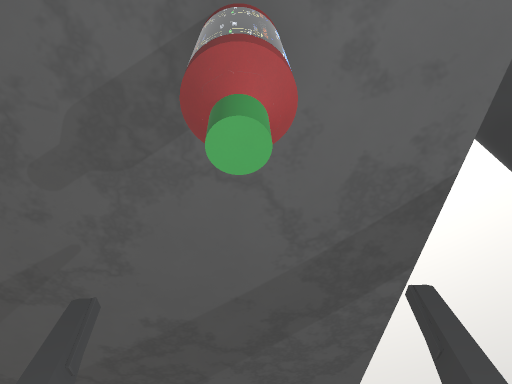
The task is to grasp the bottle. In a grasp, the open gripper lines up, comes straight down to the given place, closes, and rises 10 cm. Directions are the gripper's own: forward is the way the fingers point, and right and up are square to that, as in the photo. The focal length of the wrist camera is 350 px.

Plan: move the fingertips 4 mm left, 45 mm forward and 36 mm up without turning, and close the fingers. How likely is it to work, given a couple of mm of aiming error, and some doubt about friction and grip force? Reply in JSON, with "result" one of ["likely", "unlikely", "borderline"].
{"result": "unlikely"}

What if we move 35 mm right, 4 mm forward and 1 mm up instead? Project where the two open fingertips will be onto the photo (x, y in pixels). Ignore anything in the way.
[201, 285] and [498, 273]
